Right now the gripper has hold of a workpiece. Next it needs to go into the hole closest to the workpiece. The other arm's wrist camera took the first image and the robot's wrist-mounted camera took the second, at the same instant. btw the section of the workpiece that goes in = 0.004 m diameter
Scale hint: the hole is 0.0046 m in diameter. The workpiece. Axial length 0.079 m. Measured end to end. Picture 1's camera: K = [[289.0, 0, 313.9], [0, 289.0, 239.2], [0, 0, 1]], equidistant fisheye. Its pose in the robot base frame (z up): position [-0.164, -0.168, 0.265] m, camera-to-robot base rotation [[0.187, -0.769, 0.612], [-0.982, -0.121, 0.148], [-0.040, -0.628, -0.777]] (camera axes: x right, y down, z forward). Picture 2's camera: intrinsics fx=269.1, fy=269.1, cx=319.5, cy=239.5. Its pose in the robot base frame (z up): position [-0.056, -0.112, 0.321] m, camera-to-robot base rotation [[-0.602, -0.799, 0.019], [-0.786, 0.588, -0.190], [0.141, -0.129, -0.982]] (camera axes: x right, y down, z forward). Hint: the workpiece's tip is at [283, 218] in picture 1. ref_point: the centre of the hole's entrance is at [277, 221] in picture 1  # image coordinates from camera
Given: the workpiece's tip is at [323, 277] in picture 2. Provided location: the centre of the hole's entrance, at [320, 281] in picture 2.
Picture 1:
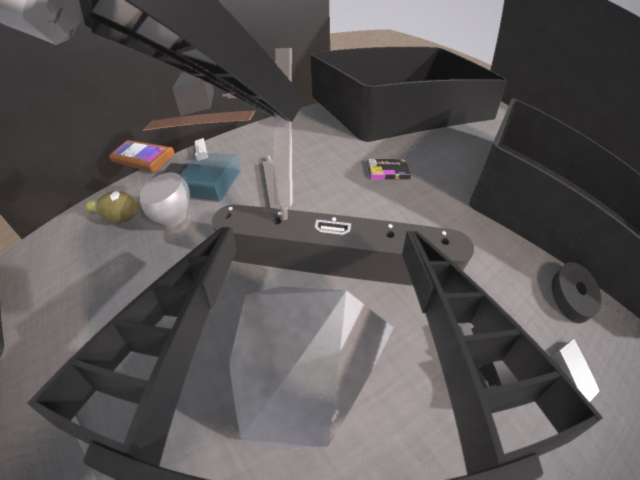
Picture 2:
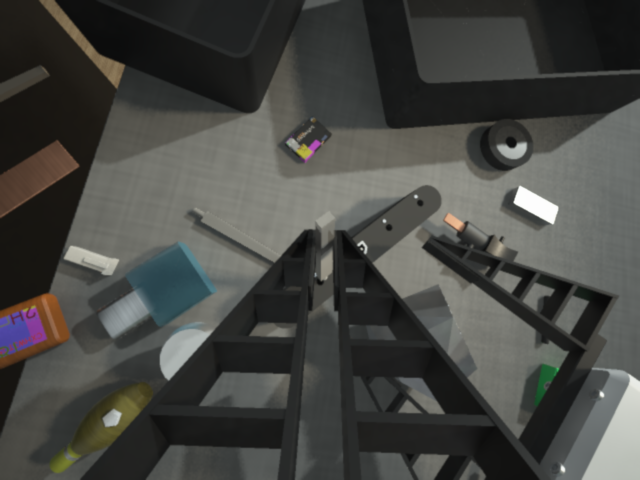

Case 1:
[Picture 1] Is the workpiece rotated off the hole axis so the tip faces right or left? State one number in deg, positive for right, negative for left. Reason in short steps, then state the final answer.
Tip at [283, 218]
50 mm back along its center line: [282, 116]
If it were straight, that would be at [268, 127]
The difference has a component of 16.9 px right
At about 2.53 px/mm, that's 16.9 / 2.53 = 6.7 mm
Its tail end leans asin(6.7 / 50) = 8° that way, so its tip points left
Answer: -8

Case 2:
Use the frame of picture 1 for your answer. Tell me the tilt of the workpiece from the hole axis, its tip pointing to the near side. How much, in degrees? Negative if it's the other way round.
14

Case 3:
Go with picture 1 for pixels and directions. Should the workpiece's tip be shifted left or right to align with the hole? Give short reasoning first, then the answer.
Tip at [283, 218], hole at [277, 221]
Gap along the axis ≈ 1.5 mm
Pushed straight in, it lands at [283, 220]
Its miss has a component of 6.8 px right
Scale that way ≈ 2.02 px/mm
Offset = 6.8 / 2.02 = 3.4 mm
Answer: left

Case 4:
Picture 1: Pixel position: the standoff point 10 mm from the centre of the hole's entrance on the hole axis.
[274, 206]

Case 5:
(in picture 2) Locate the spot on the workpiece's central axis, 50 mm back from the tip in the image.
[324, 249]

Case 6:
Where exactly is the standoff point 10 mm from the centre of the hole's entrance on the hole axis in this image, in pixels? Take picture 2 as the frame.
[322, 282]

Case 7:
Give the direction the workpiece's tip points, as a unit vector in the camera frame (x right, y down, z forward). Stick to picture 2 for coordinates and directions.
[0.01, 0.36, 0.93]

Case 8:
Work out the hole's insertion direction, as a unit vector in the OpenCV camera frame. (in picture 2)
[-0.14, 0.13, 0.98]

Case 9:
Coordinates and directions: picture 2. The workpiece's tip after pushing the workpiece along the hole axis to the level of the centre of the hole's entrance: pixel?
[323, 277]

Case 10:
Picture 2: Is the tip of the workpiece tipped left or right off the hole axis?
right

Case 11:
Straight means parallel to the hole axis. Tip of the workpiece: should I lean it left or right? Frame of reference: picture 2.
Left.
